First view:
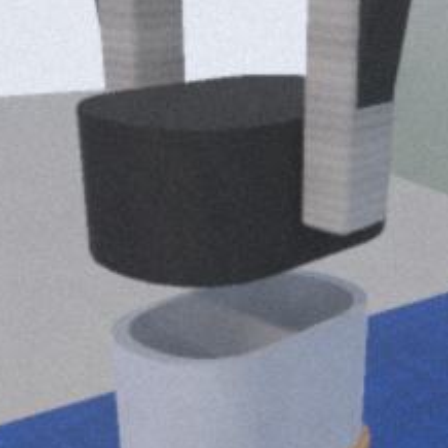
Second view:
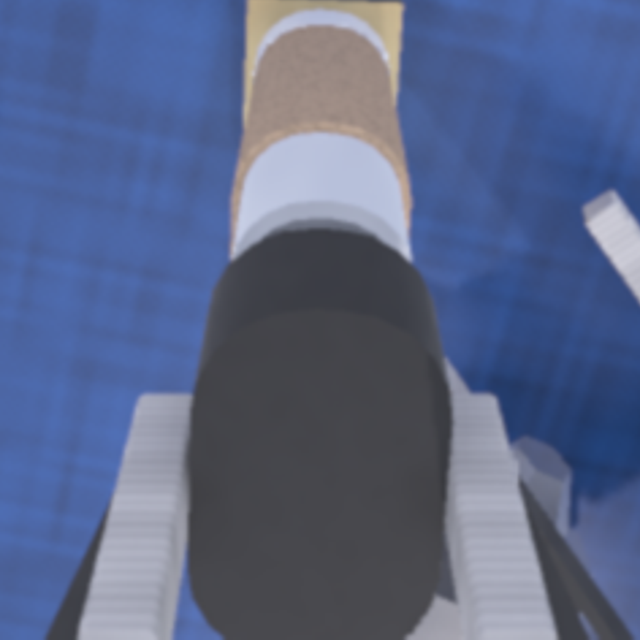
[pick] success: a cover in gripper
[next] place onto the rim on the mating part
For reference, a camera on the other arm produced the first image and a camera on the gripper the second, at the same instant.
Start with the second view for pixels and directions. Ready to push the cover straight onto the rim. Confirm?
Yes. It's lined up and straight, so guide it straight on.

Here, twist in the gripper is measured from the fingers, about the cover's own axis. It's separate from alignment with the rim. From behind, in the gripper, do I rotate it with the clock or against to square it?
against

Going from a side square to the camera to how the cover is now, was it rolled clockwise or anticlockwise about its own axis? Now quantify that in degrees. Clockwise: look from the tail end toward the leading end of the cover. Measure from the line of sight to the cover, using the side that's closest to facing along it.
3 deg clockwise
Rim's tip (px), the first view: (246, 311)
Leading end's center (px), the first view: (245, 236)
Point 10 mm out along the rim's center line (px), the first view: (245, 244)
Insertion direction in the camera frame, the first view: [-0.03, 0.88, 0.48]
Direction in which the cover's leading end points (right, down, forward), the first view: [-0.04, 0.88, 0.48]
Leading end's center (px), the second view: (317, 392)
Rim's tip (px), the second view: (318, 342)
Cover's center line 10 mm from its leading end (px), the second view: (317, 445)
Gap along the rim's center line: 11.2 mm
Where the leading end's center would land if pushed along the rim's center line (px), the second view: (317, 342)
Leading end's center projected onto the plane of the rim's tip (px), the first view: (246, 311)
